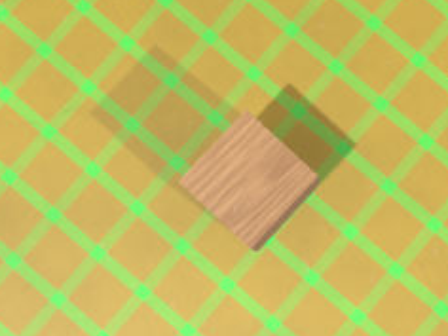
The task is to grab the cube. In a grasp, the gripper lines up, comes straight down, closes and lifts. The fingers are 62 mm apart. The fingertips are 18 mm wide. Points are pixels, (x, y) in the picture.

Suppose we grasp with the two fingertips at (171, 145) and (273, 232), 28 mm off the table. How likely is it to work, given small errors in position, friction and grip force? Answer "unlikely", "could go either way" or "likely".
could go either way
